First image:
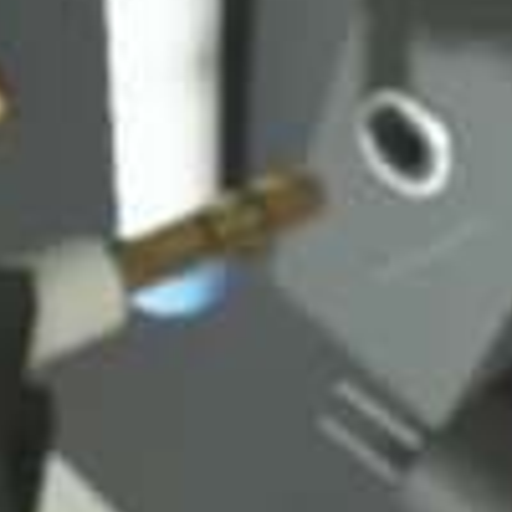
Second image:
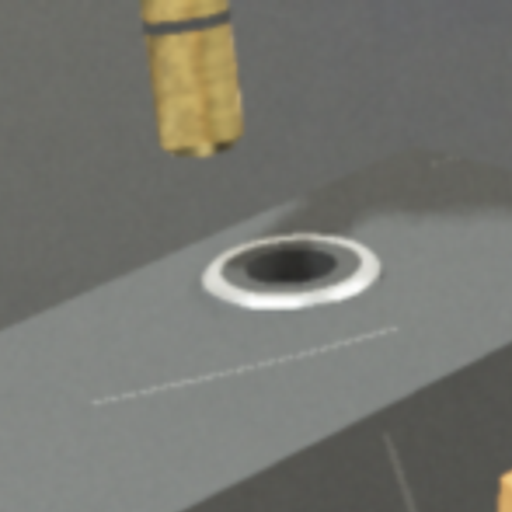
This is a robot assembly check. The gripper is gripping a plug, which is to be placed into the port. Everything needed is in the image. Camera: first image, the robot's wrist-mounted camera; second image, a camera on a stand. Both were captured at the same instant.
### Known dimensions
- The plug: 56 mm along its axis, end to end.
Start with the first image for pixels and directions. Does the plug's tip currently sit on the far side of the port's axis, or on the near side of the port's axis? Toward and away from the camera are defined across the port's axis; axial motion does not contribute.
Far side

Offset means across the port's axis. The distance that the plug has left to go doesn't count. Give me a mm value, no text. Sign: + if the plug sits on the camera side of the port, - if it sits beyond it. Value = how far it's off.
-5.6

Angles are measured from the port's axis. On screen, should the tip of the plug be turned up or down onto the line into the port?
up

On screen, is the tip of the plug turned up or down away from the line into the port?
down
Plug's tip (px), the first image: [313, 188]
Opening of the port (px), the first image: [401, 145]
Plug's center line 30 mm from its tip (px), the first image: [96, 281]
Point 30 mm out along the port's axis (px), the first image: [220, 278]
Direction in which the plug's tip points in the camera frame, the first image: [0.75, -0.40, 0.52]
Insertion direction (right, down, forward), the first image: [0.66, -0.57, 0.49]
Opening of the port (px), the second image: [290, 266]
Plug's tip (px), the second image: [203, 151]
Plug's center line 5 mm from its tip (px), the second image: [194, 82]
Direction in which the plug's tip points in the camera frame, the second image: [0.14, 0.92, 0.36]
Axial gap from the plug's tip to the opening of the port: 9.8 mm
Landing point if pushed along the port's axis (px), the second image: [213, 275]
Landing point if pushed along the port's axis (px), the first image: [368, 149]

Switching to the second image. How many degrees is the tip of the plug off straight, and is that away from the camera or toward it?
11°, toward the camera

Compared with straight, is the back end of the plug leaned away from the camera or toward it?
Away from the camera
